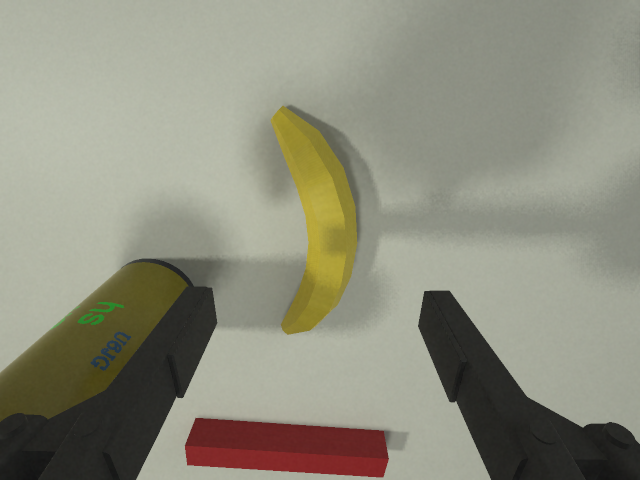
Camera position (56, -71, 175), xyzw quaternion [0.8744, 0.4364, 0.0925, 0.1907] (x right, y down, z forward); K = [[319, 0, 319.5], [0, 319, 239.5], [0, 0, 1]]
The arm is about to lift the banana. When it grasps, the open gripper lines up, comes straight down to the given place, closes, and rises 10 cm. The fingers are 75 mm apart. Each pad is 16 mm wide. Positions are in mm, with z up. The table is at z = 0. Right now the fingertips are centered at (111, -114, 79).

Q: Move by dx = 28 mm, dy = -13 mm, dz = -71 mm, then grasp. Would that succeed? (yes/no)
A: yes

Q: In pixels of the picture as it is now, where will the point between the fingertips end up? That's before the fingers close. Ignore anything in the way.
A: (330, 276)

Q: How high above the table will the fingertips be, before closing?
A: 8 mm
